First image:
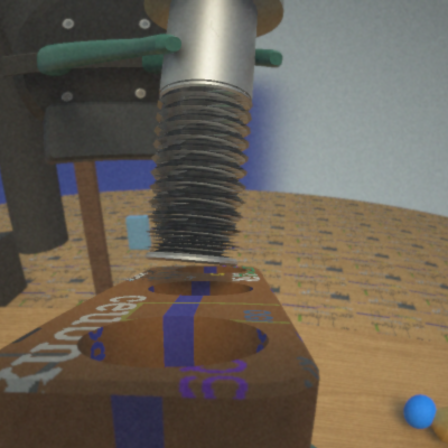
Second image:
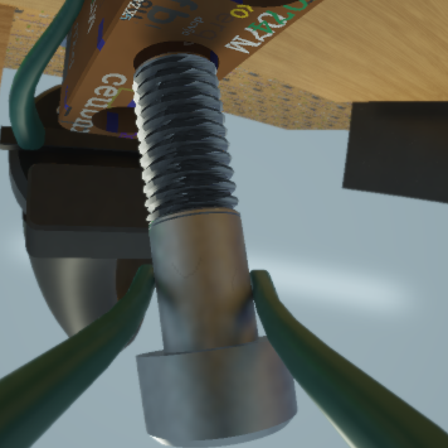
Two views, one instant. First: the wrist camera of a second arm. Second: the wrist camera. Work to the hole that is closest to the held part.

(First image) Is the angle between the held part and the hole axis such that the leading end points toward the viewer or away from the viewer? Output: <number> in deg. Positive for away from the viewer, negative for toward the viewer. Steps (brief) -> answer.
If it were straight, the held part would be seen about 85° from end-on
It's seen about 90° from end-on
Its back end leans 90 - 85 = 5° away from the viewer, so its leading end points toward the viewer
Answer: -5

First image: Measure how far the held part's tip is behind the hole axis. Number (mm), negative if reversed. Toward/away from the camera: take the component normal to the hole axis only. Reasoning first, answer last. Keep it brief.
The first image: leading end at (191, 262), hole at (200, 287)
The second image: leading end at (174, 73), hole at (176, 64)
Let g be the gap along the axis, d the offset away from the first image's camera, and s the offset to the right in the first image
s ≈ -1.8 mm
In the first image it looks 5.3 mm out along the axis: 0.99 g + 0.14 d = 5.3
In the second image it looks 2.2 mm out along the axis: 0.86 g - 0.48 d + 0.18 s = 2.2
Solving: g = 4.9 mm, d = 3.5 mm
Answer: 3.5
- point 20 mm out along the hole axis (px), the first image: (199, 188)
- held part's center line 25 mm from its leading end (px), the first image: (201, 147)
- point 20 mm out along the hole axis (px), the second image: (176, 138)
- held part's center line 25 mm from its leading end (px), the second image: (187, 172)
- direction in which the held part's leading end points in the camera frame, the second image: [-0.14, -0.98, 0.15]
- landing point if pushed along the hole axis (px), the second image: (174, 56)
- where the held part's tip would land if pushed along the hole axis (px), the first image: (191, 285)

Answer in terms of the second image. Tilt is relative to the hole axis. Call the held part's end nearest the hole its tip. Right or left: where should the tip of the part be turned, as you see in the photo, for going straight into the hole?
right
